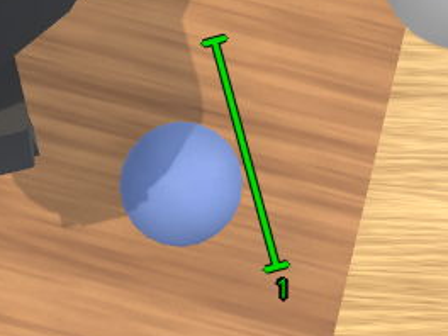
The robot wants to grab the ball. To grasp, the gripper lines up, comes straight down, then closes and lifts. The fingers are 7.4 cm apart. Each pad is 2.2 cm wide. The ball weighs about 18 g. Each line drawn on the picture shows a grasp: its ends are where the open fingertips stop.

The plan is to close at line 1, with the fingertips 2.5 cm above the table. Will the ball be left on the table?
Yes
